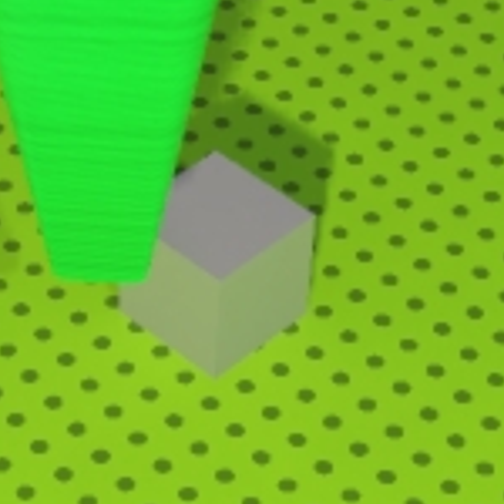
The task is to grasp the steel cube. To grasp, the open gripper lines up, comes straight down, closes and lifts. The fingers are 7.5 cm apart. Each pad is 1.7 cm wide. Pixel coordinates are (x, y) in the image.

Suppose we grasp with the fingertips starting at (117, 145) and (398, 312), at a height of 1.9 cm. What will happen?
It's held firmly, and lifts cleanly.
